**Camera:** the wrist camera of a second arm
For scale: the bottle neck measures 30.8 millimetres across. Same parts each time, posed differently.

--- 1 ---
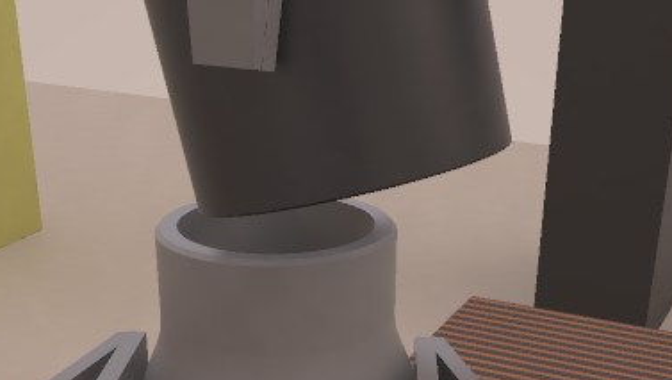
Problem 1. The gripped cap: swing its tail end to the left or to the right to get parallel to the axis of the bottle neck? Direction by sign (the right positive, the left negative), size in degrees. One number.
12.7
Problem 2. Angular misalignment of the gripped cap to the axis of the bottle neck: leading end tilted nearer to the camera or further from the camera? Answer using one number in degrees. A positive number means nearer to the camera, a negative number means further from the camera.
8.6
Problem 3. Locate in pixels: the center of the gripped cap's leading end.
(354, 176)
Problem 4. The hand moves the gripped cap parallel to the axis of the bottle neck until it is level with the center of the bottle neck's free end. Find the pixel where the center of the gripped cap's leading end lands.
(353, 254)

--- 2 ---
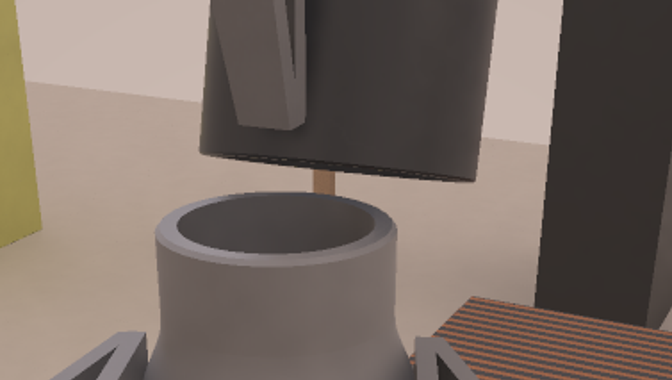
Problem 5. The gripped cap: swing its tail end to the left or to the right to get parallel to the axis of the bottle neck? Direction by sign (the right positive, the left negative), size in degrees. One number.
-6.0
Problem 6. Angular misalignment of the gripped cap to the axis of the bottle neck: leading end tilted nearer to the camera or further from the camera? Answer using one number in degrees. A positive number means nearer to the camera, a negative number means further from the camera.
15.4
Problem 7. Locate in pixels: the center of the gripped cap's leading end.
(337, 168)
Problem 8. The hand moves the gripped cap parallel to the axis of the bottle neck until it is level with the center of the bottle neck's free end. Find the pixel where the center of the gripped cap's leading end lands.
(337, 208)

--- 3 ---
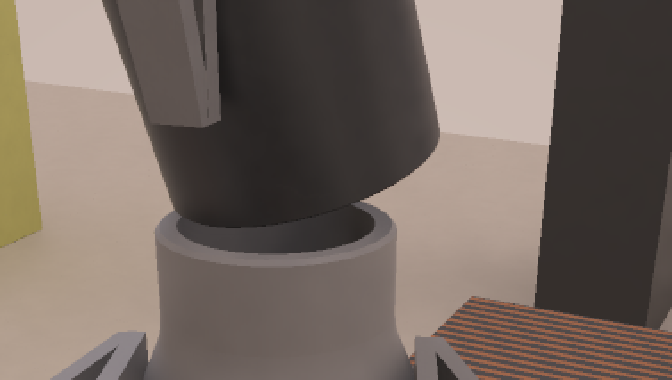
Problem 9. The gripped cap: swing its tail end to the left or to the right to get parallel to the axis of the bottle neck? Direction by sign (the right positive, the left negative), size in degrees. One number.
14.1
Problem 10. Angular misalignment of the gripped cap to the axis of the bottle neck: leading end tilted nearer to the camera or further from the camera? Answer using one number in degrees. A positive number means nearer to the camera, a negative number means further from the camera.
-6.7
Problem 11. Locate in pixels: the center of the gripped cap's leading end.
(304, 163)
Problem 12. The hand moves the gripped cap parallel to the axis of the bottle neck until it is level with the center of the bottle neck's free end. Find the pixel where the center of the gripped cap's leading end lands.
(304, 207)

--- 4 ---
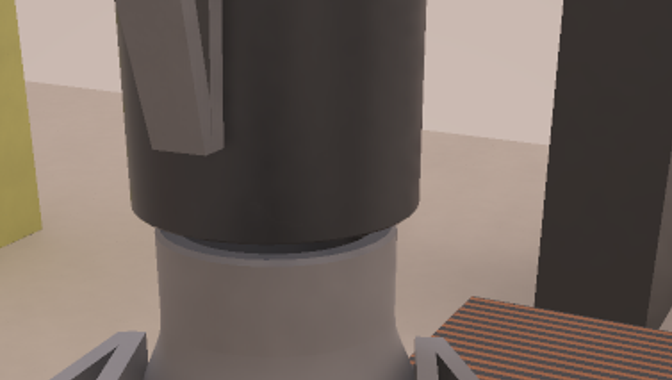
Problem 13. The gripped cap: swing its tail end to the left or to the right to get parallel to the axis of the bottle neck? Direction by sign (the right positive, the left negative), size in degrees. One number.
0.0
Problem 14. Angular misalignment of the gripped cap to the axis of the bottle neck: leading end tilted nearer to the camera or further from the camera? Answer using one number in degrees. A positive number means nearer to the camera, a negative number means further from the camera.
0.0
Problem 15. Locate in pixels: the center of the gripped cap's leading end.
(275, 201)
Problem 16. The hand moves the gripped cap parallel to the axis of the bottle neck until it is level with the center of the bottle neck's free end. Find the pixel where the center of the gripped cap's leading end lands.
(276, 222)

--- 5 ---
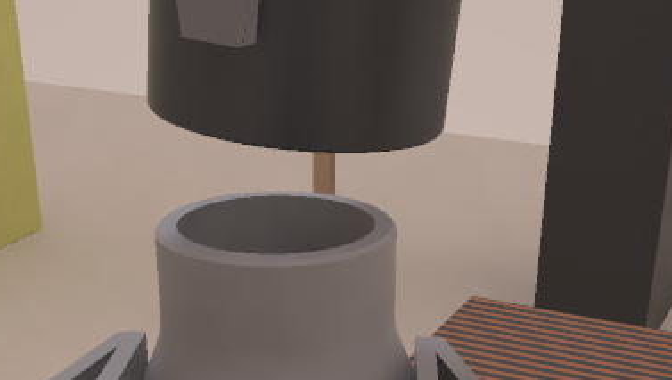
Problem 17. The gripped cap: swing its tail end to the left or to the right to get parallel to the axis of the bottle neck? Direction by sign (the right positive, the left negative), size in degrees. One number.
-5.2
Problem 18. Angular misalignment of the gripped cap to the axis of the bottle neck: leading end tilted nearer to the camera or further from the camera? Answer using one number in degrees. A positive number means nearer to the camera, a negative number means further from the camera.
-1.4
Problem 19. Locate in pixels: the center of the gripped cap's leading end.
(296, 113)
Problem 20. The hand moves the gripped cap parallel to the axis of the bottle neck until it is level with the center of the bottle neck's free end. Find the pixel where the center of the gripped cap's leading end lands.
(298, 221)

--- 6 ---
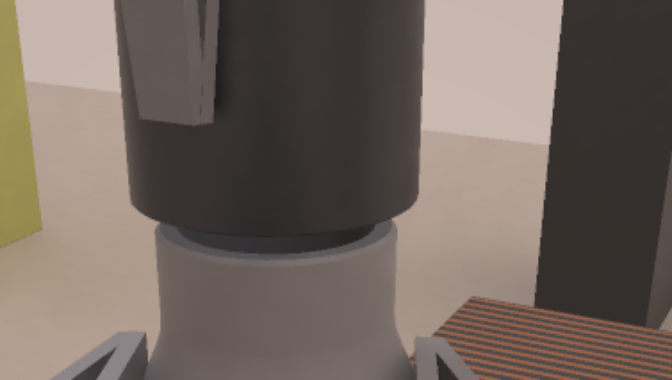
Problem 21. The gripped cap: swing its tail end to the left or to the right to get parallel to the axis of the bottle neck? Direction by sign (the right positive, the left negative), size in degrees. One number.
0.1
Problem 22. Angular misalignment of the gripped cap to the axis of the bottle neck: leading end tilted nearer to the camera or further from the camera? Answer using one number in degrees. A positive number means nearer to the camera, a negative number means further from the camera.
0.1
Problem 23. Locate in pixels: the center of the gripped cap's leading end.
(275, 194)
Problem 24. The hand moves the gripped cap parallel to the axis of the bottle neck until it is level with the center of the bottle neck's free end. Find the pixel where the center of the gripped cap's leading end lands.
(275, 222)

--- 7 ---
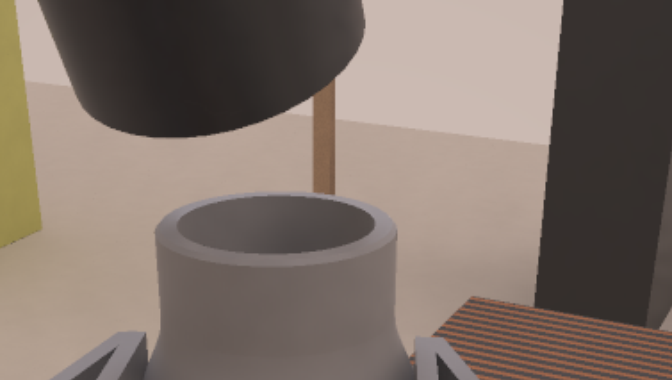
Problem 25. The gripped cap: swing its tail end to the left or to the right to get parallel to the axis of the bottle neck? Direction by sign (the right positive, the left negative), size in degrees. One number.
12.0
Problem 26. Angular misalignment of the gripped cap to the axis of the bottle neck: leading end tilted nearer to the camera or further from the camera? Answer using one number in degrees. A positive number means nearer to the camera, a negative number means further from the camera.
-21.6
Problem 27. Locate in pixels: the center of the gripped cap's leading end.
(218, 48)
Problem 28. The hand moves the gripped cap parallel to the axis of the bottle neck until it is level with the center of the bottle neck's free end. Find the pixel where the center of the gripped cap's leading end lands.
(225, 216)

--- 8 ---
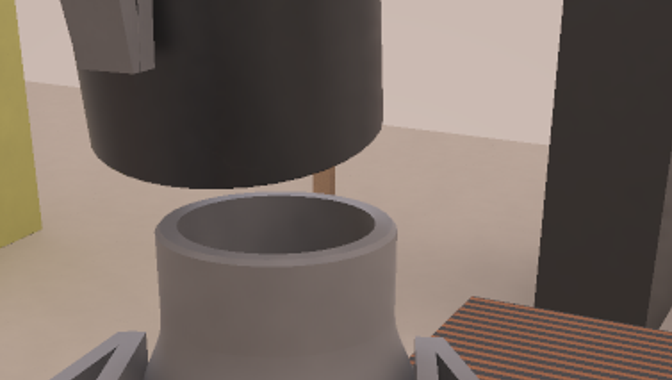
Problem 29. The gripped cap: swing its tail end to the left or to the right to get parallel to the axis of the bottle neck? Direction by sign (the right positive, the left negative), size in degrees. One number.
3.4
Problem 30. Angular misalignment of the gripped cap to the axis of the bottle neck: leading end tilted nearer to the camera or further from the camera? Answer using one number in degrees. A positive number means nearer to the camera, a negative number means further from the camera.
-10.2
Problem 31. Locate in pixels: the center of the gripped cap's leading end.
(237, 125)
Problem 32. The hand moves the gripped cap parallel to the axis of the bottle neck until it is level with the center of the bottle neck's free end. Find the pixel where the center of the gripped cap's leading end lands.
(240, 219)
